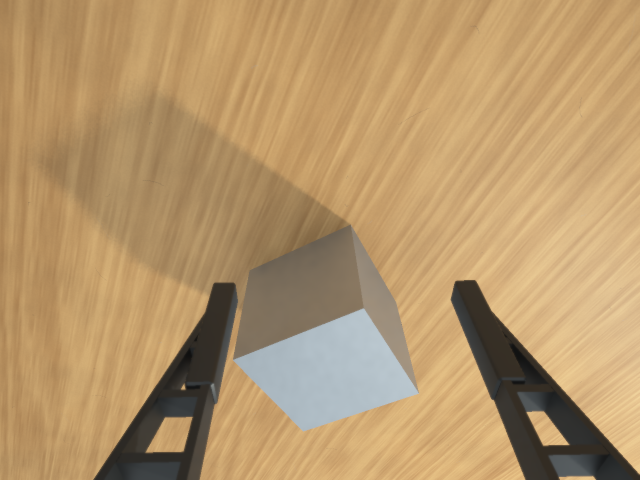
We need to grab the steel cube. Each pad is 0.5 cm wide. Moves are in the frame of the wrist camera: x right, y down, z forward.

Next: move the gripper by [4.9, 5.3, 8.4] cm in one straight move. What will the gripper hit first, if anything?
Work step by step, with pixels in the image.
Path of the gripper's tip: [345, 291] to [434, 376]
Height above the table: 9.5 cm to 5.6 cm
After 8.8 cm, a finger hits the steel cube at [351, 361].
Answer: The steel cube
